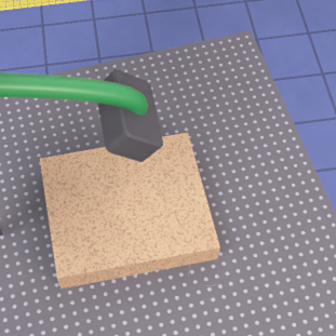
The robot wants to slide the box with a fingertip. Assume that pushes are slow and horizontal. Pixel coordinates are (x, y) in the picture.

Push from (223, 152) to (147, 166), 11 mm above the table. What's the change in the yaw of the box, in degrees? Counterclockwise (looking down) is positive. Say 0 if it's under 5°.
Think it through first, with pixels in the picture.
In the picture, it goes mostly left.
The center of mass is at (126, 207).
The push's line passes above the center of mass.
Pushing left, above the center of mass, turns it counterclockwise.
Answer: 15
